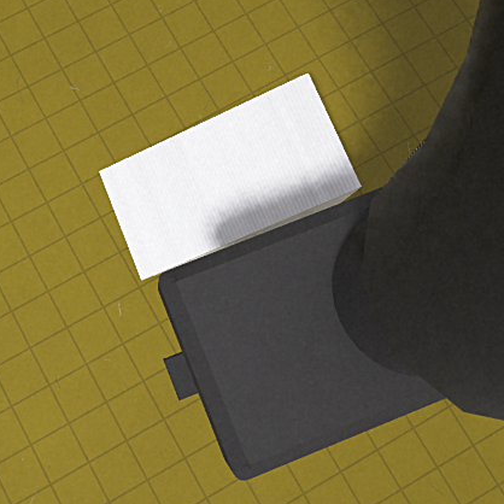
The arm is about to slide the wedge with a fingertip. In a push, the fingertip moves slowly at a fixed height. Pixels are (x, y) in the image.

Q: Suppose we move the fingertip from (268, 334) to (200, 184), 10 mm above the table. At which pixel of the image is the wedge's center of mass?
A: (248, 172)

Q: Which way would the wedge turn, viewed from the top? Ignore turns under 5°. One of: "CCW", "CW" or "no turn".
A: CW
